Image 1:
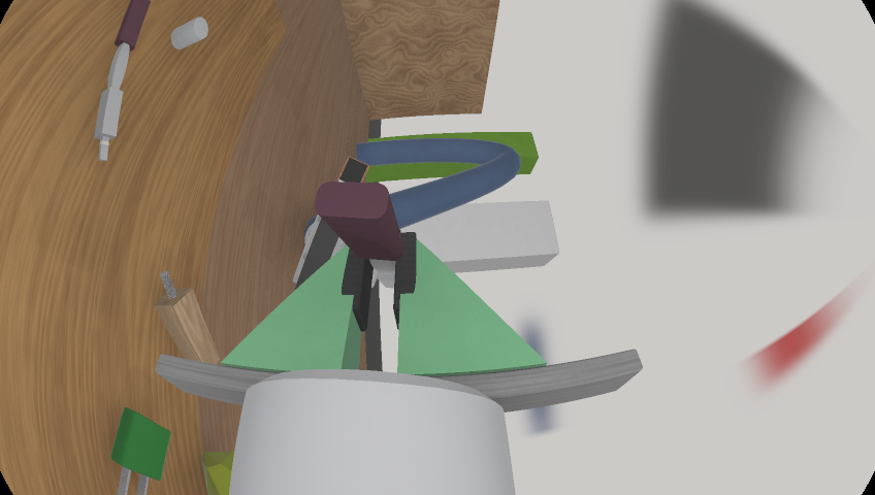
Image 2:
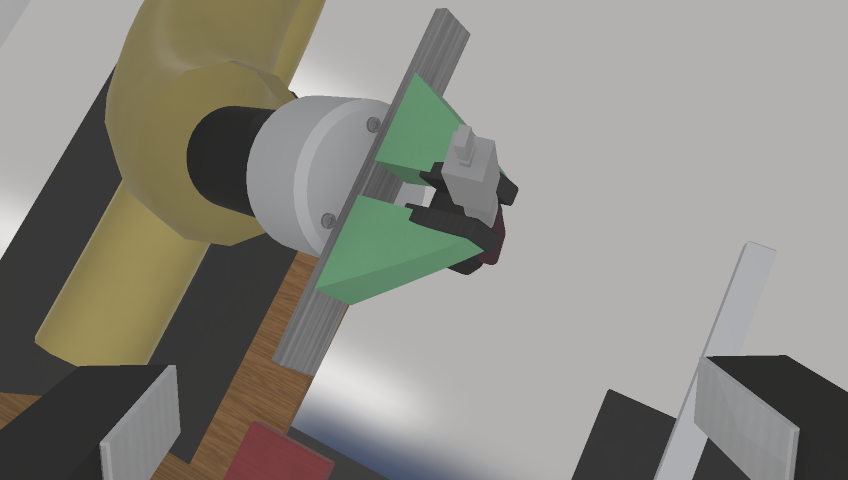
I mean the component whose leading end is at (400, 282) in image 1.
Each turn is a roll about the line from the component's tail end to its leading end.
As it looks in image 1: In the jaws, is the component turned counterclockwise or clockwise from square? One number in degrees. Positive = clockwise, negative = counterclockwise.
+7
